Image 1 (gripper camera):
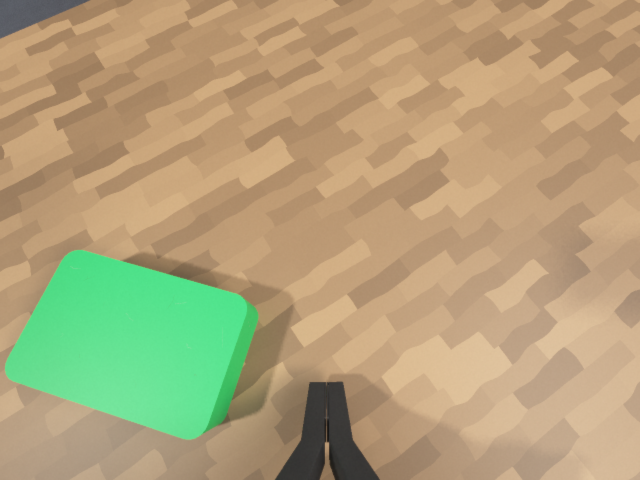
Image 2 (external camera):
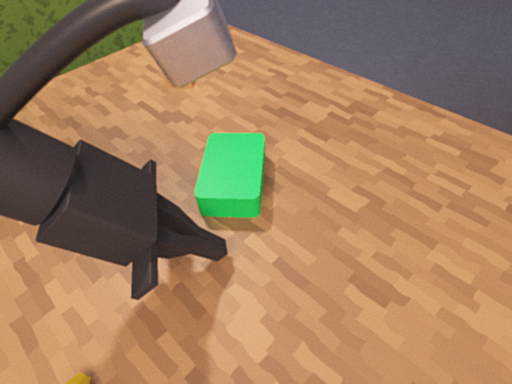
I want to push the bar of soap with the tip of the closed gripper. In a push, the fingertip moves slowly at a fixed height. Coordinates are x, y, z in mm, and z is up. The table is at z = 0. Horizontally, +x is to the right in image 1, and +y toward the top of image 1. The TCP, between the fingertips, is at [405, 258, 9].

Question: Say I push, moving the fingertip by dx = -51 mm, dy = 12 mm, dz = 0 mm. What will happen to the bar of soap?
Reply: It slides along with almost no turn.

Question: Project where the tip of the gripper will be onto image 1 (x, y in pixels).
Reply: [214, 363]
